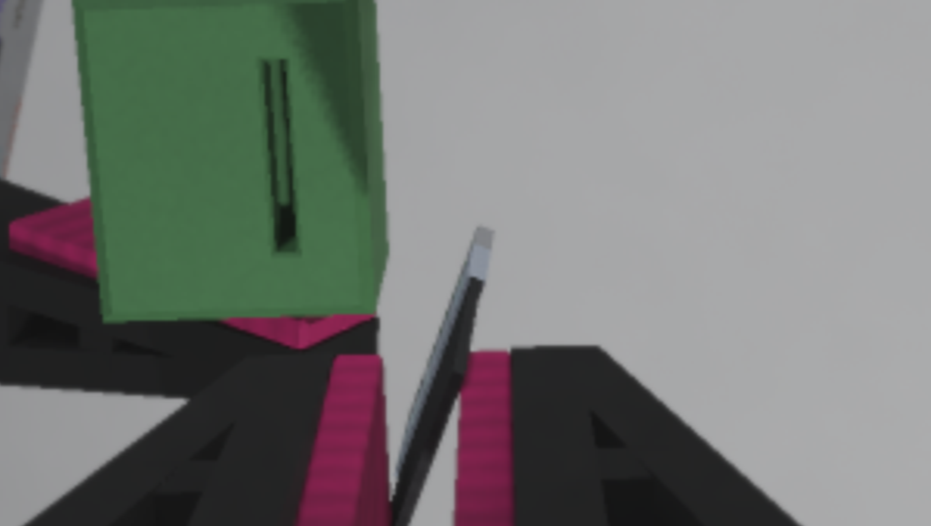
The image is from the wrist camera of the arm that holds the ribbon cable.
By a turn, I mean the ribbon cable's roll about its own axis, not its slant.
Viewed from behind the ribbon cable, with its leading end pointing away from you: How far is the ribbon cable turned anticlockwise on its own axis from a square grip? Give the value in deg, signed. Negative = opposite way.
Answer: -21.5
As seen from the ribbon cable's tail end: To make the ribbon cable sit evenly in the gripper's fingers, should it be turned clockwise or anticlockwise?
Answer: anticlockwise
